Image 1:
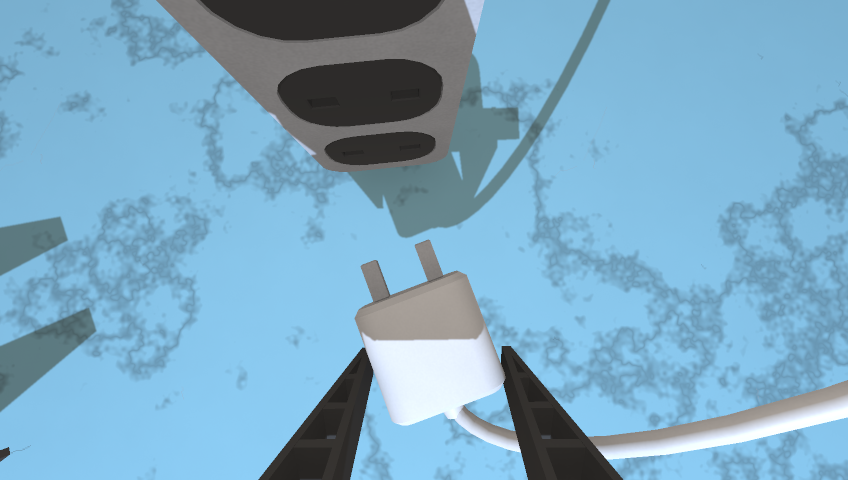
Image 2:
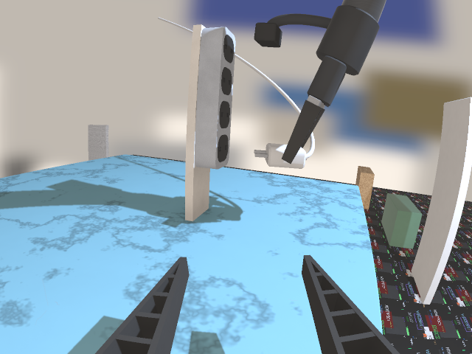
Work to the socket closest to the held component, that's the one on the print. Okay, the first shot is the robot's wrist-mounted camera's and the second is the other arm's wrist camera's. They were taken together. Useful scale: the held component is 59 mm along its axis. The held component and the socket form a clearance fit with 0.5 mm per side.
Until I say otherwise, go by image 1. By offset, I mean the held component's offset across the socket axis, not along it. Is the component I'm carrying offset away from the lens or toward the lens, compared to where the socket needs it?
It's offset away from the lens.
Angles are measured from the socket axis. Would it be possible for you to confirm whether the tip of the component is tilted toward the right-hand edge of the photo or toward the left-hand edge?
It is tilted toward the left-hand edge.
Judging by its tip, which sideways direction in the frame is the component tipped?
Left
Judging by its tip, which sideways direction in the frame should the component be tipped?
Right
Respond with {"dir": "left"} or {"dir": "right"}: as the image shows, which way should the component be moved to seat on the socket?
{"dir": "left"}
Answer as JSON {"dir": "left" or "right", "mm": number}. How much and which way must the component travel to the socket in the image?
{"dir": "left", "mm": 1.2}
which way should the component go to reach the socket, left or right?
left
